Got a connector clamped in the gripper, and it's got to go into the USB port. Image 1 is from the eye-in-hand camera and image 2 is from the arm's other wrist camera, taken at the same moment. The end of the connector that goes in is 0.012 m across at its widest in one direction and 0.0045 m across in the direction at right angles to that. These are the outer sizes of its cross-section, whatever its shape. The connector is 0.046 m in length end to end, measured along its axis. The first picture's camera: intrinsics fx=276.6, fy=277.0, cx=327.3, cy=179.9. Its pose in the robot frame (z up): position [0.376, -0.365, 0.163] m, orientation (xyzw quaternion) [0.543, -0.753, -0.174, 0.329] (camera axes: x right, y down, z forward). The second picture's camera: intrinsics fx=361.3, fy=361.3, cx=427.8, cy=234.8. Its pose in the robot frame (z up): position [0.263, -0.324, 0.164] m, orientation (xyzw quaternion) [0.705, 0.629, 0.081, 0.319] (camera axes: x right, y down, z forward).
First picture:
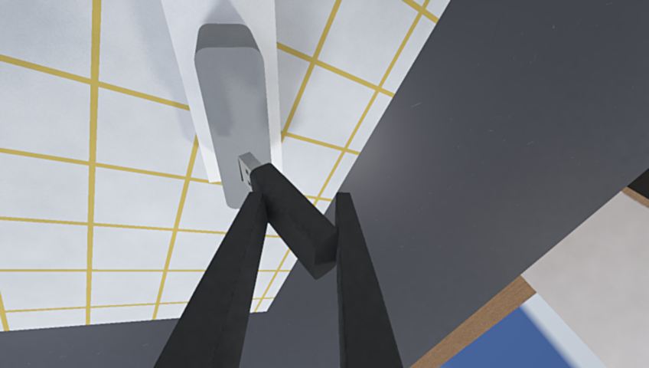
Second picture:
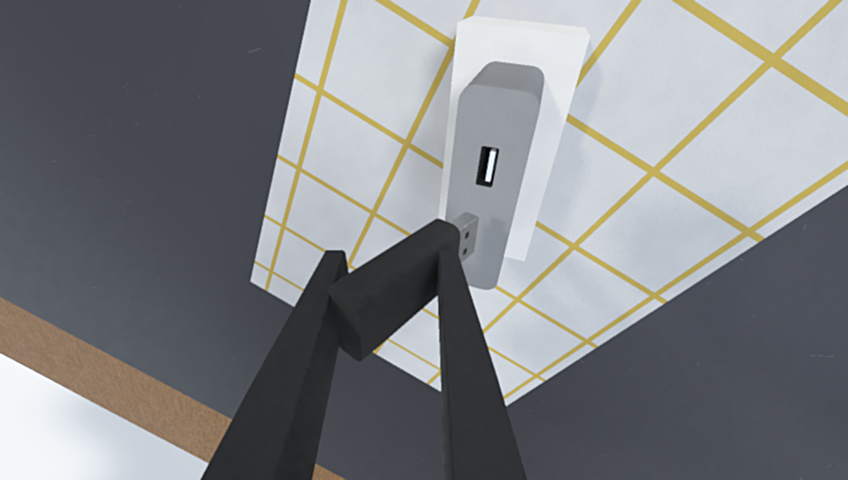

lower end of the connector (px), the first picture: (246, 166)
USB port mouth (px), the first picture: (246, 169)
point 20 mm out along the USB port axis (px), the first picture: (251, 200)
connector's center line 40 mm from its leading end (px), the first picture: (313, 241)
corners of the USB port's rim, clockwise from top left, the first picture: (237, 157), (251, 156), (254, 179), (242, 181)
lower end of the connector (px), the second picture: (470, 232)
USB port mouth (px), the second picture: (487, 167)
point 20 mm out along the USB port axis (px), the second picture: (474, 198)
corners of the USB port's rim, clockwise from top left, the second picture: (481, 145), (499, 148), (492, 187), (475, 184)
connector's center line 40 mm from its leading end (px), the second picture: (367, 308)
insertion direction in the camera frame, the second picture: [0.29, -0.55, 0.78]
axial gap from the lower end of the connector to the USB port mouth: 16.1 mm
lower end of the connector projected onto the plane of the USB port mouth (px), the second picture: (480, 204)
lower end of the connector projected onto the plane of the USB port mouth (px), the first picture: (242, 143)
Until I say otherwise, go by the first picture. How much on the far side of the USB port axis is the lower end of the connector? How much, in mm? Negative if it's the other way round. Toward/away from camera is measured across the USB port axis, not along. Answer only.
-13.0
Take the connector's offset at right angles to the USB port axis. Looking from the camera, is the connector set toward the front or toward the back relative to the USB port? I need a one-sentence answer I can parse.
It is set toward the front.
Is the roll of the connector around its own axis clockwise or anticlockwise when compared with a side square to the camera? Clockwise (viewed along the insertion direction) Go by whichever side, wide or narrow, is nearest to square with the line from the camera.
clockwise
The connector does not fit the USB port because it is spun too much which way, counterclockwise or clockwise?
counterclockwise
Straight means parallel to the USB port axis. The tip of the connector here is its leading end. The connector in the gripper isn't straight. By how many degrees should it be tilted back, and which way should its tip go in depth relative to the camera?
2.2°, tip away from the camera
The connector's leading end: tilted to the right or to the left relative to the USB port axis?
left
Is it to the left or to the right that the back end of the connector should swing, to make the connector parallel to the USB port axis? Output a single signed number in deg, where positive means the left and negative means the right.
21.3
